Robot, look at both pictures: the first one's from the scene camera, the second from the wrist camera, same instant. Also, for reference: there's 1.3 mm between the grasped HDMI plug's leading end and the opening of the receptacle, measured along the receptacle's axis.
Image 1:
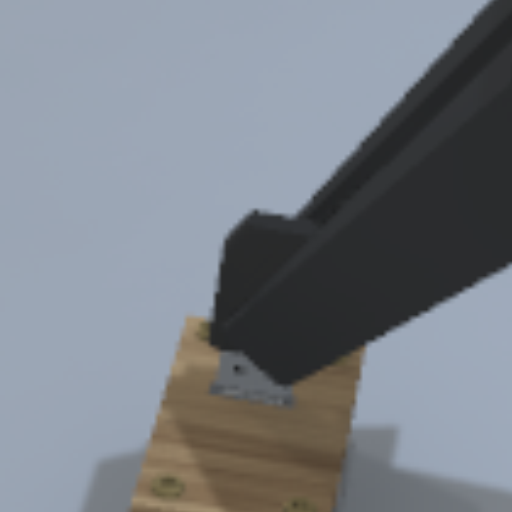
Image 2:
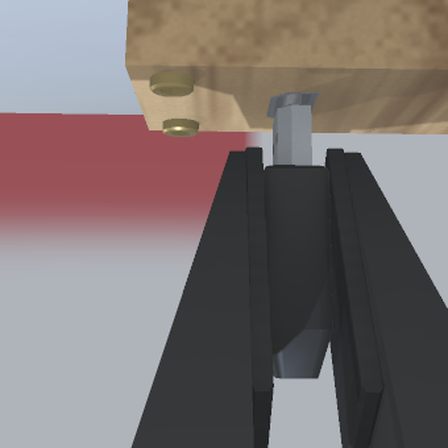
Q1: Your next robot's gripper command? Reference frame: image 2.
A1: It's lined up and straight, so guide it straight in.
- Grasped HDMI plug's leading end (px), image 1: (254, 385)
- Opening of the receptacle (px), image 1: (253, 391)
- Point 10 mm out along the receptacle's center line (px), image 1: (260, 347)
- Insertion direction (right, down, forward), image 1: [-0.20, 0.88, 0.42]
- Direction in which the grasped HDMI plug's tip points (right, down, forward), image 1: [-0.20, 0.88, 0.42]
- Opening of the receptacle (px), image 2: (290, 107)
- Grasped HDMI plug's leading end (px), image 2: (290, 116)
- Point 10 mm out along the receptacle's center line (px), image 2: (291, 175)
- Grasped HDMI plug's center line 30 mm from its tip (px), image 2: (292, 331)
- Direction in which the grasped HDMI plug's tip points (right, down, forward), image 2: [0.01, -0.96, 0.28]
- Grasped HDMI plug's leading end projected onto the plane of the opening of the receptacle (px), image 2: (290, 107)
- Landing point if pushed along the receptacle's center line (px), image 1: (253, 391)
